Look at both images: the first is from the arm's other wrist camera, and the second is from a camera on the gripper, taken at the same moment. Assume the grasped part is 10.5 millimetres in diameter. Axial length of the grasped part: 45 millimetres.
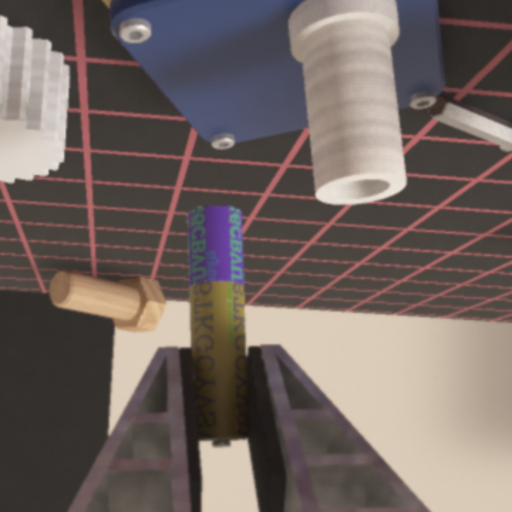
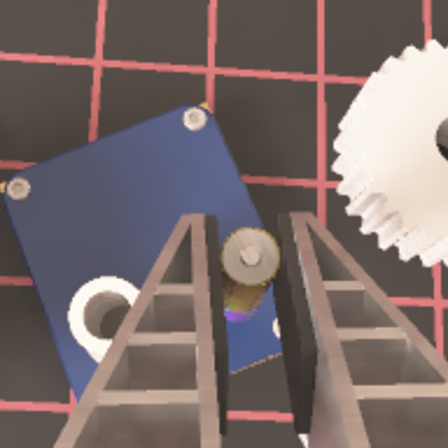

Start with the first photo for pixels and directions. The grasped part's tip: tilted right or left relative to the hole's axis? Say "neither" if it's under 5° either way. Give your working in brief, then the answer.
Tip at (214, 211)
30 mm back along its center line: (218, 365)
If it were straight, that would be at (226, 365)
The difference has a component of 7.6 px left
At about 5.3 px/mm, that's 7.6 / 5.3 = 1.4 mm
Its back end leans asin(1.4 / 30) = 3° that way, so its tip points right
=> neither

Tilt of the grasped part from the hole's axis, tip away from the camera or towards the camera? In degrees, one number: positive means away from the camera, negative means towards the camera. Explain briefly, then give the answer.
Tip at (214, 211)
30 mm back along its center line: (218, 365)
If it were straight, that would be at (226, 365)
The difference has a component of 0.6 px away from the camera
At about 0.88 px/mm, that's 0.6 / 0.88 = 0.7 mm
Its back end leans asin(0.7 / 30) = 1° that way, so its tip points towards the camera
=> -1
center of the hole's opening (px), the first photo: (360, 189)
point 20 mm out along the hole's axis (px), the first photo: (371, 291)
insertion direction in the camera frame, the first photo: [-0.07, -0.98, 0.17]
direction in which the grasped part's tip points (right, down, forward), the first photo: [-0.02, -0.99, 0.13]
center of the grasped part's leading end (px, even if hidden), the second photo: (235, 297)
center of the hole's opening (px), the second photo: (107, 315)
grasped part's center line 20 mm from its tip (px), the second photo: (241, 281)
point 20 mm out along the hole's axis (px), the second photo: (94, 304)
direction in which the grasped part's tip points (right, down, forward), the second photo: [-0.01, 0.25, 0.97]
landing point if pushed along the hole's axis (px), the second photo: (235, 298)
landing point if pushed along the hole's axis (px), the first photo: (213, 203)

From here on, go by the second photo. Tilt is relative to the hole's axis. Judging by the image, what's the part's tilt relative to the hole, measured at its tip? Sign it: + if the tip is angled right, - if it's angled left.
-2°

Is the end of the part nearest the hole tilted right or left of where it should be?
left
